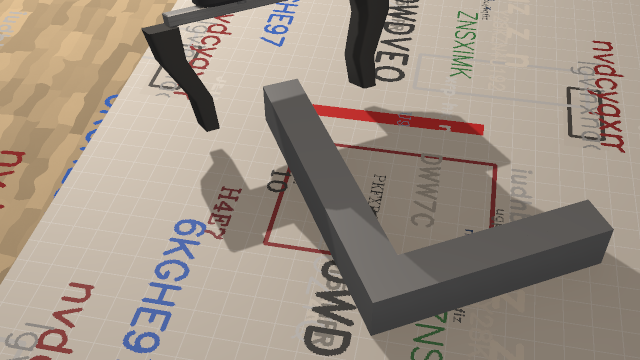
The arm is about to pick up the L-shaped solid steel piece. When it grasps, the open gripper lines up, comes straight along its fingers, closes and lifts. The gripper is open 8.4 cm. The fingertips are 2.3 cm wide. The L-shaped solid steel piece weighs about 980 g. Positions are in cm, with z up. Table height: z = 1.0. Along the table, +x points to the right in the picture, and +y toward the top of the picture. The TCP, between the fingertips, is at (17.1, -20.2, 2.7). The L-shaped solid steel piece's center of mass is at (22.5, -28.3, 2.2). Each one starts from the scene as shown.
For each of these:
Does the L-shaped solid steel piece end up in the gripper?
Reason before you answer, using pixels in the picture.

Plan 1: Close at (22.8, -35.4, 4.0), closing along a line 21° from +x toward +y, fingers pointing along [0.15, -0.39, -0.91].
Open fingertips: (317, 346) and (505, 284)
Their height above the table: 3.0 cm
Way in: clear.
Between the pads: nothing. They close 0.4 cm to the side of it.
Answer: No.

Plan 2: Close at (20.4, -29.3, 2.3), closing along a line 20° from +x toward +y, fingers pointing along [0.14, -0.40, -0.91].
Open fingertips: (265, 254) and (430, 208)
Their height above the table: 1.3 cm
Way in: clear.
The fingers overlap it by 1.8 cm from their tips.
Width at the pads: 2.0 cm
Once gripped, the pads press on it head-on.
Weight: about 980 g
Center of mass: (392, 216)
The pads can hold that.
Answer: Yes.

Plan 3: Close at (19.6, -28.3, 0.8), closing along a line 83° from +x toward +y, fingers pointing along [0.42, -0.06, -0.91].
Open fingertips: (322, 303) and (342, 177)
Their height above the table: -0.2 cm
Way in: a finger hits the L-shaped solid steel piece at (296, 137).
Answer: No.
